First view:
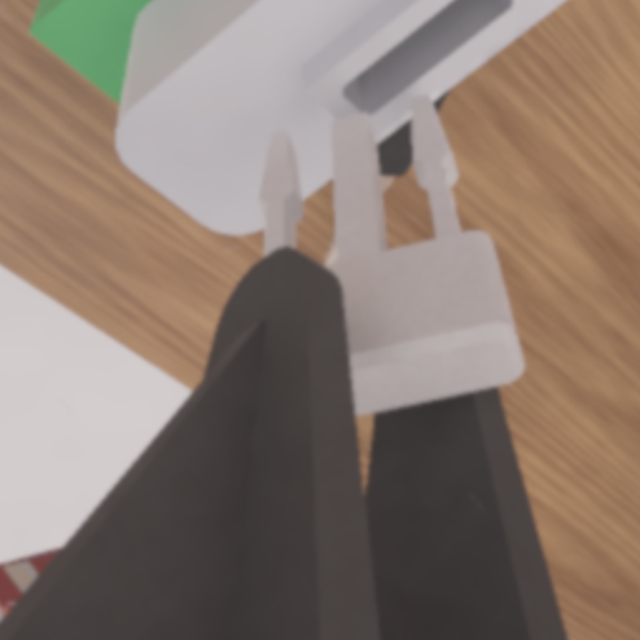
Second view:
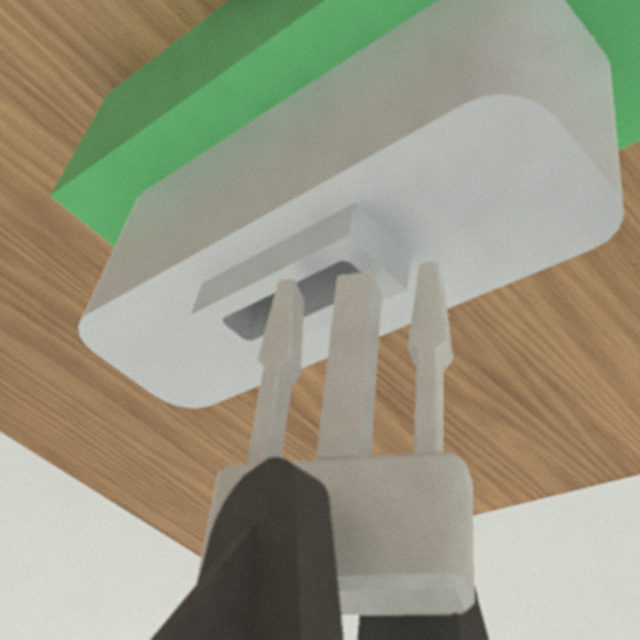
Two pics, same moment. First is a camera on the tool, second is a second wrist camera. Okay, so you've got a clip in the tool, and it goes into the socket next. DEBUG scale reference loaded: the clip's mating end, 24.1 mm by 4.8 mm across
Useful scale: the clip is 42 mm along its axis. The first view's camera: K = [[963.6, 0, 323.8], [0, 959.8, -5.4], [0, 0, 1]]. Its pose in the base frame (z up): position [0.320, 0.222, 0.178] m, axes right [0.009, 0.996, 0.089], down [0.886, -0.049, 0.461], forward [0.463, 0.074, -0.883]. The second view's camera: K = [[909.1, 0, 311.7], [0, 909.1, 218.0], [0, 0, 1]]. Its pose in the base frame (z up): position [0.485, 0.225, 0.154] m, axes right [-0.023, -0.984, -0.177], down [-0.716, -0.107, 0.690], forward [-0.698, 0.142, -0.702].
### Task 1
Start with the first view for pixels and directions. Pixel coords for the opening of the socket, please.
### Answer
(426, 47)
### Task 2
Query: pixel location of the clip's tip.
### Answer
(353, 128)
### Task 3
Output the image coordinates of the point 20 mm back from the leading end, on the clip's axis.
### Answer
(361, 229)
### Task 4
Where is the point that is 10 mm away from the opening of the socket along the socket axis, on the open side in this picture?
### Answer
(441, 89)
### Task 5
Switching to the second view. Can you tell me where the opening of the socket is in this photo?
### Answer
(293, 303)
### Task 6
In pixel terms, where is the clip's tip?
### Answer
(359, 282)
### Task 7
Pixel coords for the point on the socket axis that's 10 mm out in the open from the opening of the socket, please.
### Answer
(279, 358)
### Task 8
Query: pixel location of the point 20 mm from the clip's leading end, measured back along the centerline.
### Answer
(348, 412)
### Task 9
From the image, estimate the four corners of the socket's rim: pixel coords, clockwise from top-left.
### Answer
(218, 319), (345, 258), (375, 285), (247, 342)
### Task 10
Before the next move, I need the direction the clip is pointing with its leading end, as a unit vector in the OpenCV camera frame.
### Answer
[0.11, -0.71, 0.70]
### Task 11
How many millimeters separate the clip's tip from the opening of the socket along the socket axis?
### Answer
3.3 mm
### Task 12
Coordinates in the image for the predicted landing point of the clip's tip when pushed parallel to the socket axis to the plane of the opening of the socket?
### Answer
(363, 264)
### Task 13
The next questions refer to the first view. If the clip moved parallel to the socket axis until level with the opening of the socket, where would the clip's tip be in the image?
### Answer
(350, 114)
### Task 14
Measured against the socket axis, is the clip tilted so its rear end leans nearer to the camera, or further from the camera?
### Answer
nearer
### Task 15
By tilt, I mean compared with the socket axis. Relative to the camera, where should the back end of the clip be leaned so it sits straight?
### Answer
Away from the camera
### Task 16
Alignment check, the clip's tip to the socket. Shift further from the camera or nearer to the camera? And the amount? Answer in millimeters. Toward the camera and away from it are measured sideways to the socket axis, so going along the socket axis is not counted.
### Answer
nearer, 7.2 mm
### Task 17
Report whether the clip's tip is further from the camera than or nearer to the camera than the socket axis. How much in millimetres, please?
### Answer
further, 7.2 mm
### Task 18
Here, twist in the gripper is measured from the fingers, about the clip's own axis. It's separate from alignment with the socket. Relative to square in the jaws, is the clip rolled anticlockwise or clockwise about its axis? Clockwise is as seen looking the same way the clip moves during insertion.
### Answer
clockwise
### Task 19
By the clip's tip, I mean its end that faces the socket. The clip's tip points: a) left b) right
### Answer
b
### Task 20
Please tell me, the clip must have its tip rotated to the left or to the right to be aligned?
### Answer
To the left.
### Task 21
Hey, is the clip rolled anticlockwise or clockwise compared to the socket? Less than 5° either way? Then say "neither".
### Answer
clockwise
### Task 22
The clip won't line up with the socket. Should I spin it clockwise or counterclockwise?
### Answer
Spin it 25° counterclockwise.
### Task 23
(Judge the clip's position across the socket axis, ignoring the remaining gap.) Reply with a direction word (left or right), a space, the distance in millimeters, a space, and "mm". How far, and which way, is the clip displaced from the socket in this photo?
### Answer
left 12.1 mm
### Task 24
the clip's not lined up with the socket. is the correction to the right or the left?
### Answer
to the right
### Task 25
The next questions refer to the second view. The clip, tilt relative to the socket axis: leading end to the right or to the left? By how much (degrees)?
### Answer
left, 4°
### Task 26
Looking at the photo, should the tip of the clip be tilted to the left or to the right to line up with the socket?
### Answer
To the right.
